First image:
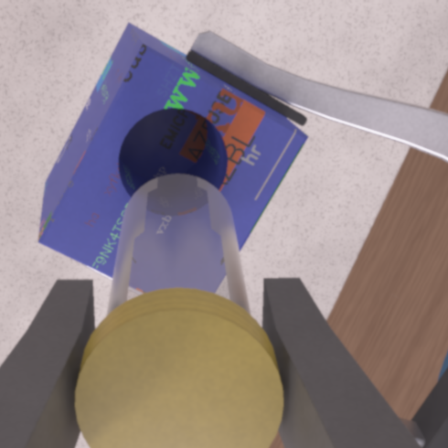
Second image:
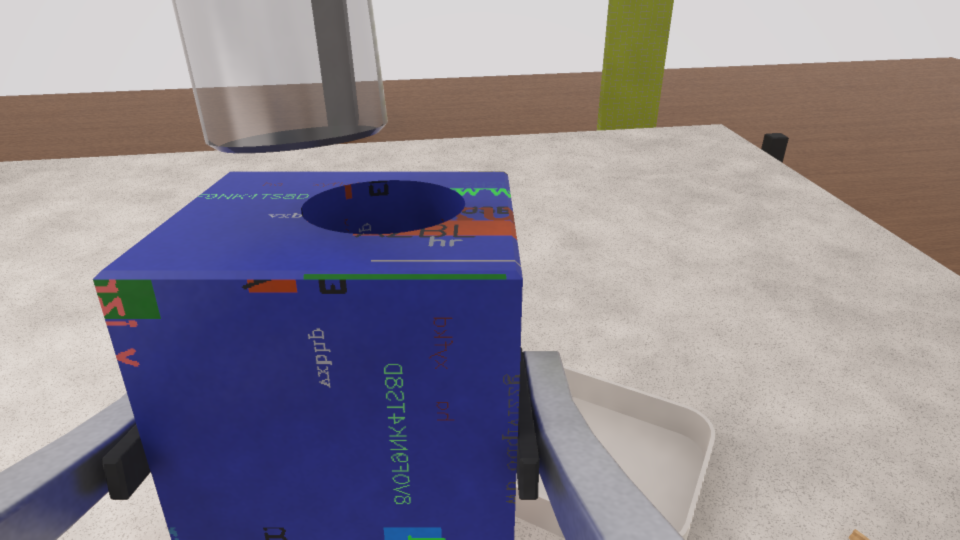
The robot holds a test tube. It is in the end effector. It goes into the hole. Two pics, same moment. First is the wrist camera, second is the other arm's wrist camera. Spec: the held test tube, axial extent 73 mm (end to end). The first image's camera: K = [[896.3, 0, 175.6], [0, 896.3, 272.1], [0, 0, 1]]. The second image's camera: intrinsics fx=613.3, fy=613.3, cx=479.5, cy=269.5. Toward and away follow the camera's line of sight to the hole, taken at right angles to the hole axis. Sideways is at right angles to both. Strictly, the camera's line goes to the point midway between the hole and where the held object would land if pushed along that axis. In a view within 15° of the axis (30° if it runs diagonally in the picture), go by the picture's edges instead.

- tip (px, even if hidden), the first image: (177,226)
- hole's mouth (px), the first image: (173,163)
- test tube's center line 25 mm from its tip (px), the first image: (178,270)
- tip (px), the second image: (300,137)
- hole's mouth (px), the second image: (384,204)
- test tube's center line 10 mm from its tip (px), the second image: (286,58)
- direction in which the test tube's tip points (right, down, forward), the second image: [0.08, 0.93, 0.36]
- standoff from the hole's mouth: 11.0 mm
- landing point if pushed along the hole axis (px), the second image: (310,216)
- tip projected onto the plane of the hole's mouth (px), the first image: (172,211)

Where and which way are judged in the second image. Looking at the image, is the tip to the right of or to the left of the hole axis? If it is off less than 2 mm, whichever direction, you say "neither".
left

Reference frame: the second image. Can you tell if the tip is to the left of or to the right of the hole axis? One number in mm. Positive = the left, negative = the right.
10.5

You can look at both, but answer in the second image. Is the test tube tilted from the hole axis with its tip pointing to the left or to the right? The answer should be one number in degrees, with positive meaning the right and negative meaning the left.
3

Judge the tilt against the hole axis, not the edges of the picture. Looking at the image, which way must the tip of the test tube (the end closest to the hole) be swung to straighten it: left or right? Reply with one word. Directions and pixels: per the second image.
left

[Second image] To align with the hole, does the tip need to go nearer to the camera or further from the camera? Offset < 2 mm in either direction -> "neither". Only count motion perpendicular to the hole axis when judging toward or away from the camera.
further

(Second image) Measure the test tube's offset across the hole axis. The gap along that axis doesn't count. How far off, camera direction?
2.9 mm too close to the camera.

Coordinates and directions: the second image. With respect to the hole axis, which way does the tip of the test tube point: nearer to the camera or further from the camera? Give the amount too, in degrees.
5° nearer
